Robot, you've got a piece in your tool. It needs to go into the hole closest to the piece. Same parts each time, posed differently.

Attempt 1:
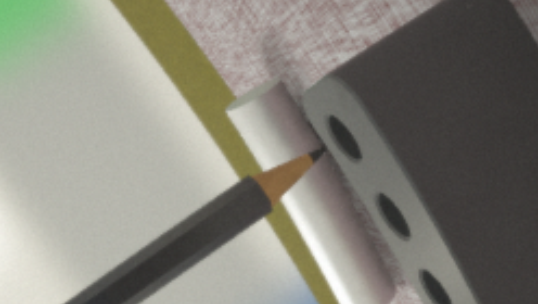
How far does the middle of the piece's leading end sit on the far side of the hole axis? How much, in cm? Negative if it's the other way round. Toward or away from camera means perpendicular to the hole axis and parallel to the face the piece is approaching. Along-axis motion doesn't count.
-0.6

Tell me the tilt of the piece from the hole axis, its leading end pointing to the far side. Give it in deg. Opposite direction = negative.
0
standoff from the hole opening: 0.7 cm

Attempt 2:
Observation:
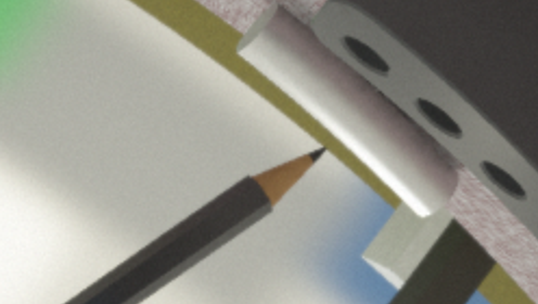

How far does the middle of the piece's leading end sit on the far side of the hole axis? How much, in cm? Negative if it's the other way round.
0.2

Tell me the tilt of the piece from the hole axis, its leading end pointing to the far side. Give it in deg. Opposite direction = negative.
8
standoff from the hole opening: 2.2 cm

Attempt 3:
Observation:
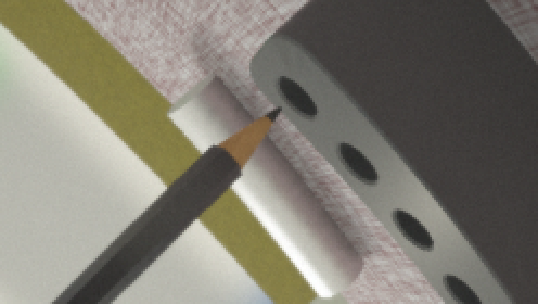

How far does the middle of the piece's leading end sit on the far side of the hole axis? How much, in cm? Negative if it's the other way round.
-0.3

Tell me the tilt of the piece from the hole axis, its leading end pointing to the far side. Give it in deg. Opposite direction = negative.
0
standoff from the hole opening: 0.6 cm
